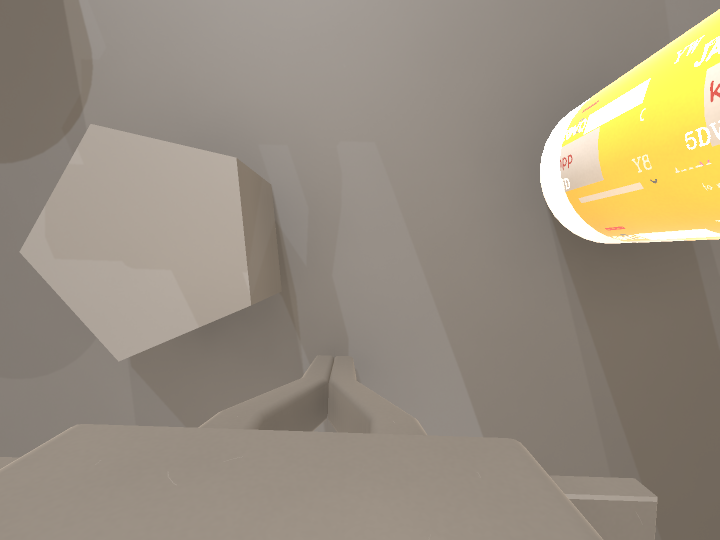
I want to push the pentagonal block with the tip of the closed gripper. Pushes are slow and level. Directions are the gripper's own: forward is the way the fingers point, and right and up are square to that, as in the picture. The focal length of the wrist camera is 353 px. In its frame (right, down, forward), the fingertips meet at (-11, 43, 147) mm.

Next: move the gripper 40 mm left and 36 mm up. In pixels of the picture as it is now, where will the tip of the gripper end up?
(239, 284)

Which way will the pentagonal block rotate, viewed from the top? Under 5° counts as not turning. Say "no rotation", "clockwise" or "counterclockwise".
no rotation
